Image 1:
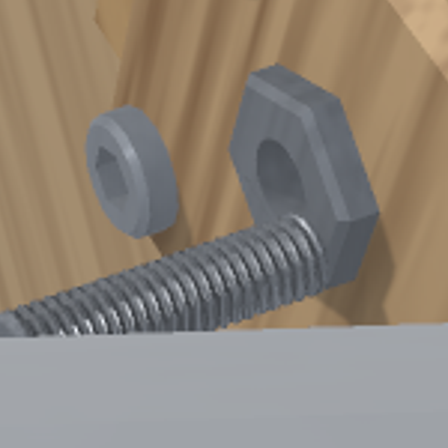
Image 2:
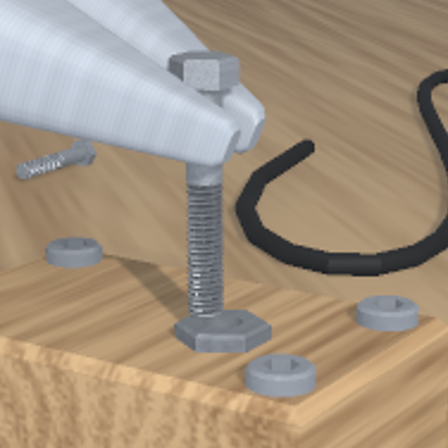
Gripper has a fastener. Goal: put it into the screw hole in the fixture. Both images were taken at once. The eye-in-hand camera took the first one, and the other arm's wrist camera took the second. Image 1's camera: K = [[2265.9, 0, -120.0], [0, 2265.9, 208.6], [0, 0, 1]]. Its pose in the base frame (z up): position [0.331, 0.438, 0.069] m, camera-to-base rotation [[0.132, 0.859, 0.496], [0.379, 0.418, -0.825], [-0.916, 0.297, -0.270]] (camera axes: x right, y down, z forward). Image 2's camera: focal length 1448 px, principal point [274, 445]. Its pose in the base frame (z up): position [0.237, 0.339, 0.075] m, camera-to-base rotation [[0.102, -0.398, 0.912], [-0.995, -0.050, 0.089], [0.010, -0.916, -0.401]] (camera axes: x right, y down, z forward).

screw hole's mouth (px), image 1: [280, 183]
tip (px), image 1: [306, 253]
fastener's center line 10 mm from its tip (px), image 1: [108, 322]
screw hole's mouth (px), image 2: [223, 321]
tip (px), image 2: [205, 312]
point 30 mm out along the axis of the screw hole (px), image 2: [221, 32]
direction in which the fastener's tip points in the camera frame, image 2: [-0.01, 0.92, 0.40]
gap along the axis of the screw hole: 0.2 mm
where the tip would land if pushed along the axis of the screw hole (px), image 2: [205, 313]
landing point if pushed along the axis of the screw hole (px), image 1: [308, 252]
